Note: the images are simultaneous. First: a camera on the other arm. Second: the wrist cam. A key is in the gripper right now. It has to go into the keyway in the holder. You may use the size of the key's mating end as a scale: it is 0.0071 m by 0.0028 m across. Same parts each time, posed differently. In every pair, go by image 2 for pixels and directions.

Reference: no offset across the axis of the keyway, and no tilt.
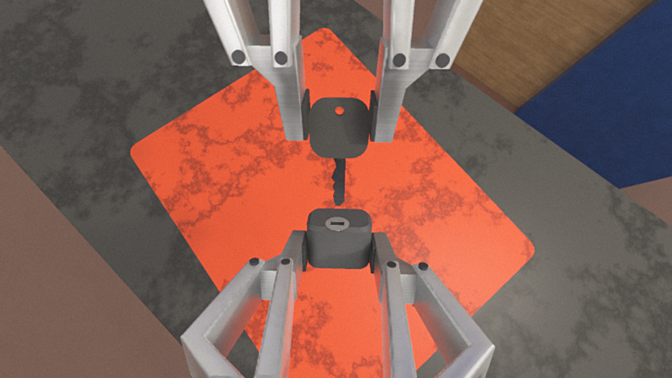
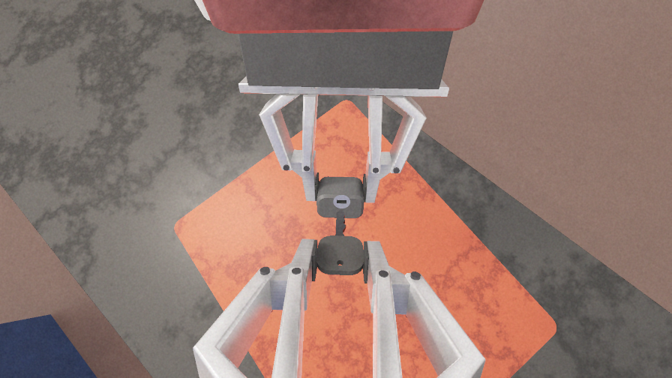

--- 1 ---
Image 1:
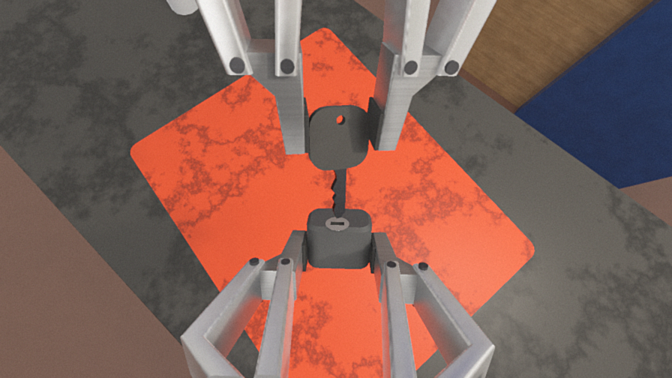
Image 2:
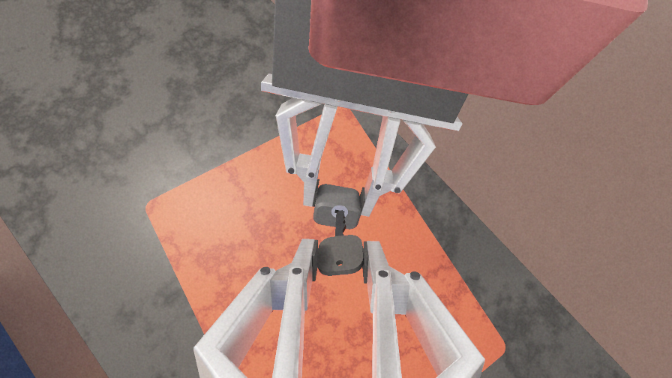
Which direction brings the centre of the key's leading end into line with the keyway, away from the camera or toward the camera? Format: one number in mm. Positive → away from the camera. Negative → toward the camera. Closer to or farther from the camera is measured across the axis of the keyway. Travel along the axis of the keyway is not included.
+8.4
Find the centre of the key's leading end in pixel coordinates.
[341, 211]
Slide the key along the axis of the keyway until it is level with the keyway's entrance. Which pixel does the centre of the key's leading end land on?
[341, 203]
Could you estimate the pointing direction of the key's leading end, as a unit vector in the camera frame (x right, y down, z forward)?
[0.03, -0.56, 0.83]

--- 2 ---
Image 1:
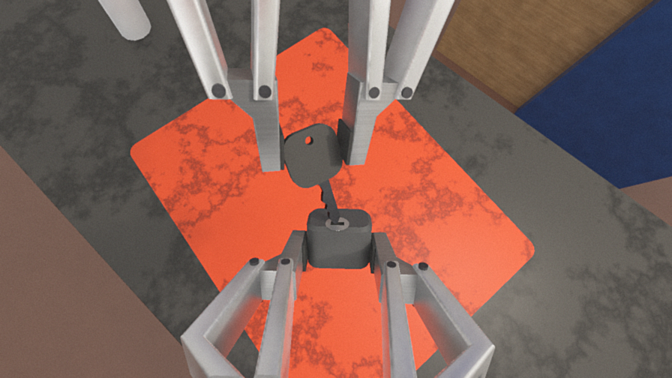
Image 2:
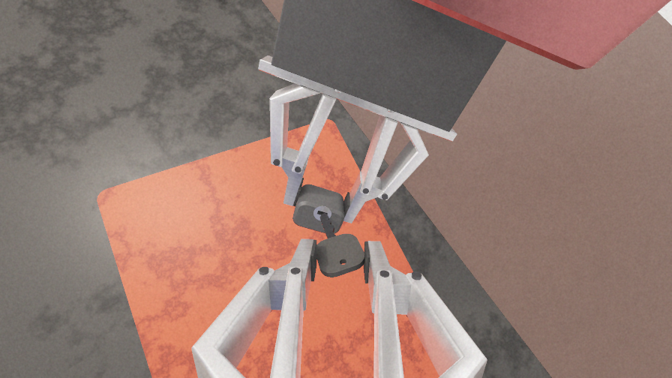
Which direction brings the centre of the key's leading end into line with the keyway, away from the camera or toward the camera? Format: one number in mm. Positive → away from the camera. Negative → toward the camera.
-0.6
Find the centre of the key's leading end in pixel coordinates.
[323, 214]
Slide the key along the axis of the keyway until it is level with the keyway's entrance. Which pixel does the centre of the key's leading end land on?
[323, 214]
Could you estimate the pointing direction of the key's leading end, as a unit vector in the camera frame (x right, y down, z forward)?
[-0.27, -0.51, 0.82]

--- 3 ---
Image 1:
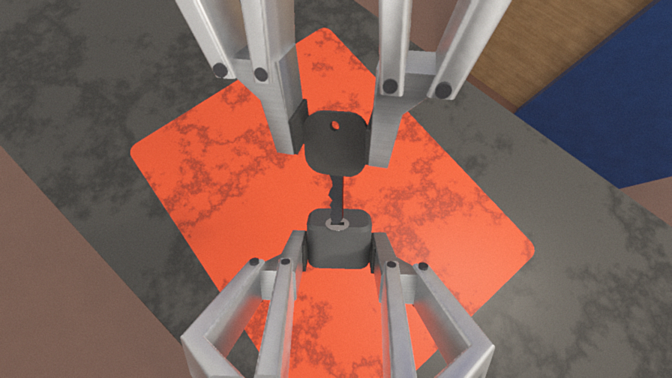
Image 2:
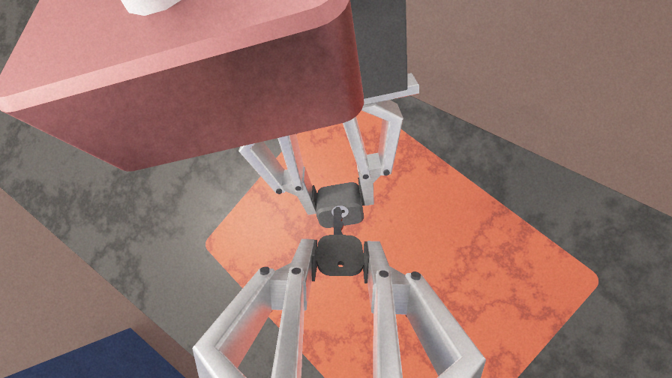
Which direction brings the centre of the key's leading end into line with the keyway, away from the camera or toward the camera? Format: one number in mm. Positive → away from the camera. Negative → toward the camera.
+11.7
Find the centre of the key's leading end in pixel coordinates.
[338, 208]
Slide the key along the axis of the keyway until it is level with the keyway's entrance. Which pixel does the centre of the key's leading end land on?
[337, 200]
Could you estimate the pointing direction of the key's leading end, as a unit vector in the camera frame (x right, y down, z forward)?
[-0.03, -0.63, 0.78]

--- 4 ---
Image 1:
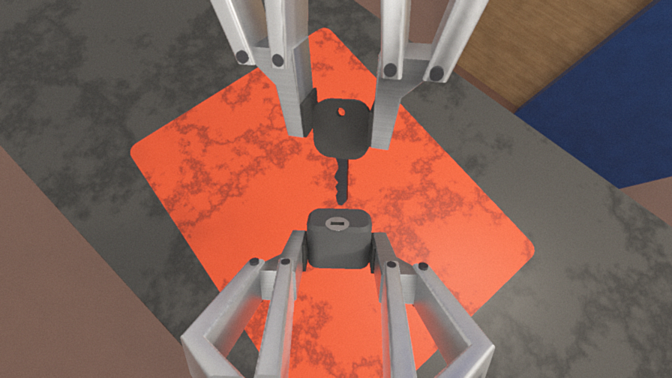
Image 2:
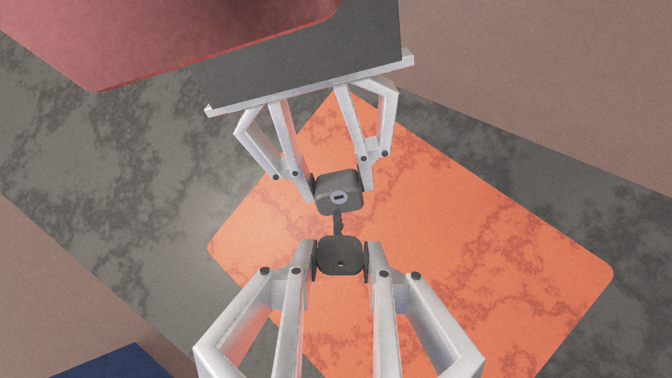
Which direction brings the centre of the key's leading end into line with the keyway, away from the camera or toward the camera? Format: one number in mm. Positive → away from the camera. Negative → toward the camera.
-2.5
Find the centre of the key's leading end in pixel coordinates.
[337, 209]
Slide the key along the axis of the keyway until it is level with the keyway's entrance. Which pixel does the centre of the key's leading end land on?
[337, 200]
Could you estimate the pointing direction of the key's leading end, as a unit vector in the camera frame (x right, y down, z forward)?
[-0.03, -0.60, 0.80]

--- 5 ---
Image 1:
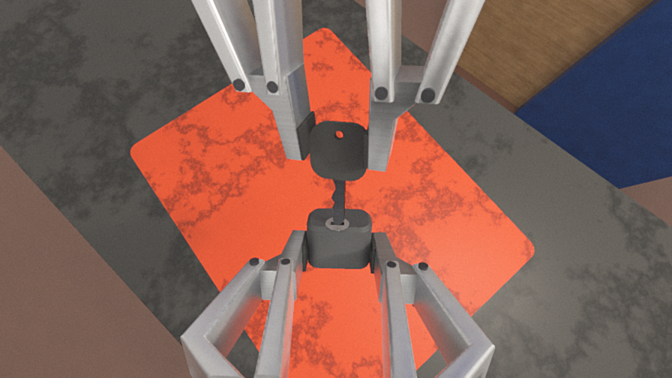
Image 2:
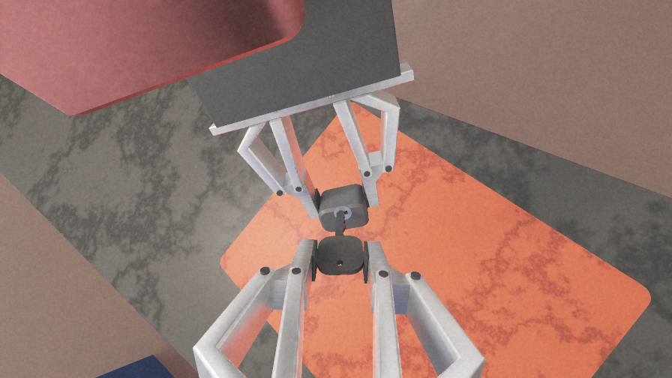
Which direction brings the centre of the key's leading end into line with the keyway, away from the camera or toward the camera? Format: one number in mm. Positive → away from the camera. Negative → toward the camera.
+3.1
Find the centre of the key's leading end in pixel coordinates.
[341, 211]
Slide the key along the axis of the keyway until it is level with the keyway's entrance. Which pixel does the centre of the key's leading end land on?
[341, 209]
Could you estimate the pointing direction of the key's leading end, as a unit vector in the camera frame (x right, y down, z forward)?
[0.03, -0.56, 0.83]
